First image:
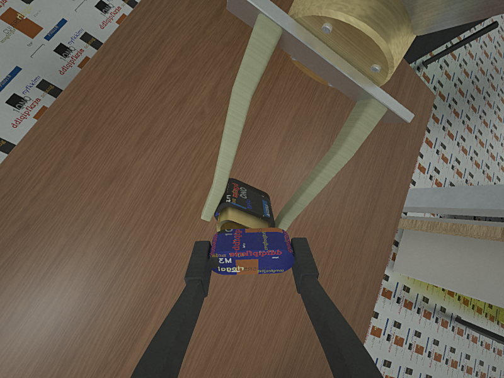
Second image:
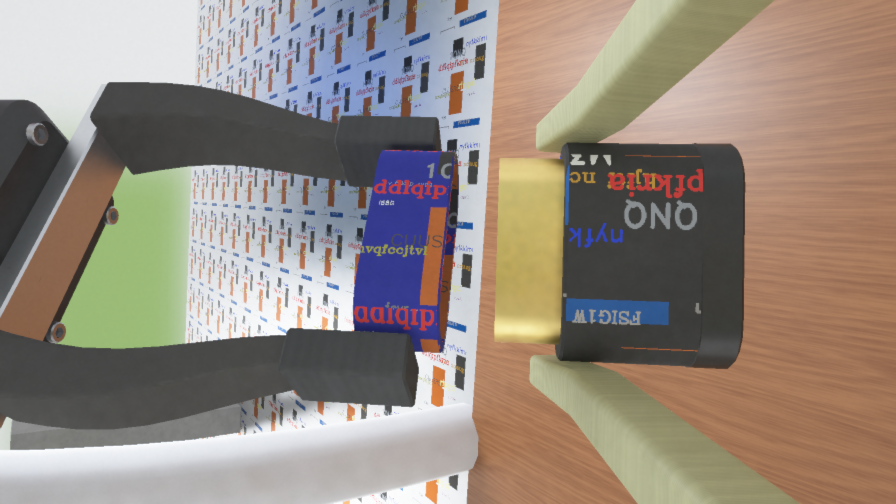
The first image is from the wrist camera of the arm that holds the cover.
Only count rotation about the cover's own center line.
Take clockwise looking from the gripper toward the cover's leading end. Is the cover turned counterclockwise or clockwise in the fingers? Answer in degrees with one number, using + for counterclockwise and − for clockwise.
0
